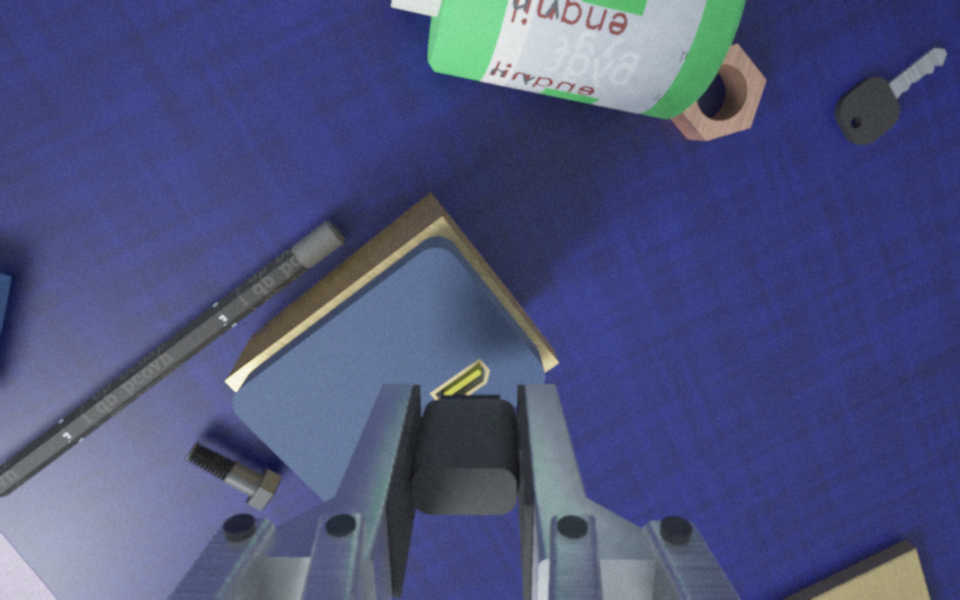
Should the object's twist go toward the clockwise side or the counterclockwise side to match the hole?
counterclockwise
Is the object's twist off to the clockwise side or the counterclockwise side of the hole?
clockwise
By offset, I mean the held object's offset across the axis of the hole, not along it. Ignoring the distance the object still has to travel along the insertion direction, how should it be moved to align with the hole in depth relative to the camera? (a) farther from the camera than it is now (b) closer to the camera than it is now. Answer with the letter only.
a
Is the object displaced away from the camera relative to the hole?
No
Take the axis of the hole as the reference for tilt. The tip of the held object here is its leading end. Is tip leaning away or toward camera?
away
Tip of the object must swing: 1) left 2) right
1
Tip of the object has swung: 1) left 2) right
2
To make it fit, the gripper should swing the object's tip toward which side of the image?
Left
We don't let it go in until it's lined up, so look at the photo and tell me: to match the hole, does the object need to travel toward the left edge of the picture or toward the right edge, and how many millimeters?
Toward the left edge, 2 mm
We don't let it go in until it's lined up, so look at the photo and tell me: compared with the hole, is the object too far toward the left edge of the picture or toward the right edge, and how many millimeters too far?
Toward the right edge, 2 mm
